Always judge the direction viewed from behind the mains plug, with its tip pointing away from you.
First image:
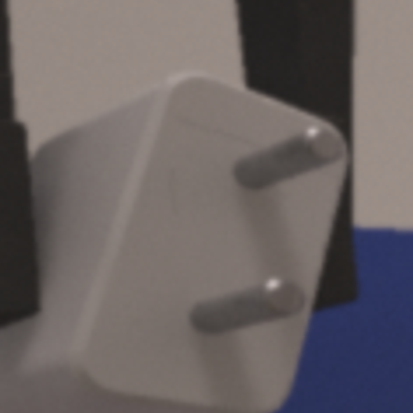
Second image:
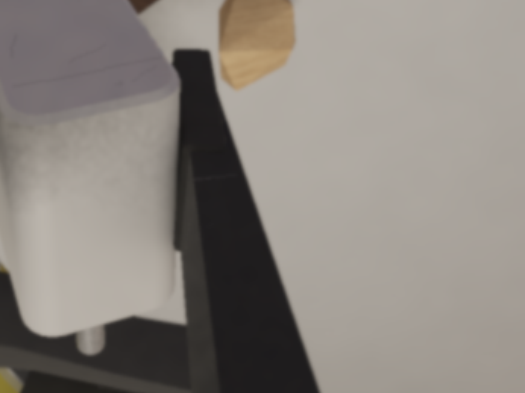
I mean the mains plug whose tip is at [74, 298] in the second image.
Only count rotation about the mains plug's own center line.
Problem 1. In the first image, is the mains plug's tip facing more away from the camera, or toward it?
Toward
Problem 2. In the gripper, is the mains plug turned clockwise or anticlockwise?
Anticlockwise
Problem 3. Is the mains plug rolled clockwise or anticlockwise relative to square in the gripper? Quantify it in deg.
Anticlockwise, 18 degrees
